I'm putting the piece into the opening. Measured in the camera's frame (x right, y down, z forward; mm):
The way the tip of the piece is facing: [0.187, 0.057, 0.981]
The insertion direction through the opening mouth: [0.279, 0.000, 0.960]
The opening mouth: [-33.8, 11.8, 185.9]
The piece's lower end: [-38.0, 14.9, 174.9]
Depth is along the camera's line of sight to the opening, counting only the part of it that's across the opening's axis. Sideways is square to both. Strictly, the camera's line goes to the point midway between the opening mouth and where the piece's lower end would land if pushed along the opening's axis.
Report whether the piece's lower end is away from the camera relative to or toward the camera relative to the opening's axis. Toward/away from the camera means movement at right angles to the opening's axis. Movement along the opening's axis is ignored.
away
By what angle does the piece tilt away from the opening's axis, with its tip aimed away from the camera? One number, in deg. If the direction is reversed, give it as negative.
6
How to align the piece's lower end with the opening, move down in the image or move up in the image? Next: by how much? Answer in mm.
up, 2.9 mm
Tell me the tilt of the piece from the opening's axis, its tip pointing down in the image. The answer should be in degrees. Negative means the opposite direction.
2
